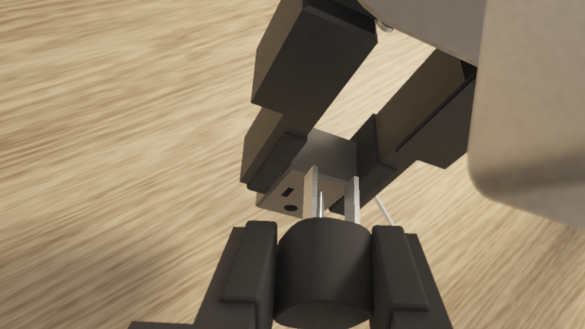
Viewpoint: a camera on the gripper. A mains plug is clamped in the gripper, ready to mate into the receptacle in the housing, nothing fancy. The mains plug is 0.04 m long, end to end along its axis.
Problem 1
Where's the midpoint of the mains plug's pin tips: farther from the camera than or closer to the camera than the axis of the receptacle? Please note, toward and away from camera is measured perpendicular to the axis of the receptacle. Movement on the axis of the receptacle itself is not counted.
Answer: closer
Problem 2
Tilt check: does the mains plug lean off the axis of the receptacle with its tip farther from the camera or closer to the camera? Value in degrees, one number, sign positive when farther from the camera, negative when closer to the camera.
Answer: +1
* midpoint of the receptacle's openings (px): (297, 202)
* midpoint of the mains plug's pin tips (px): (324, 184)
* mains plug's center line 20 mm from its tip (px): (323, 246)
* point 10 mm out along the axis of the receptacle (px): (295, 225)
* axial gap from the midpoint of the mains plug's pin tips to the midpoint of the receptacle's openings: 15.2 mm
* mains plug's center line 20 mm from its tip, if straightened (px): (322, 246)
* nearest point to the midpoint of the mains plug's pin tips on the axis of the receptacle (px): (294, 237)
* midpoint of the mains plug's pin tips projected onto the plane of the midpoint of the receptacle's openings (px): (325, 142)
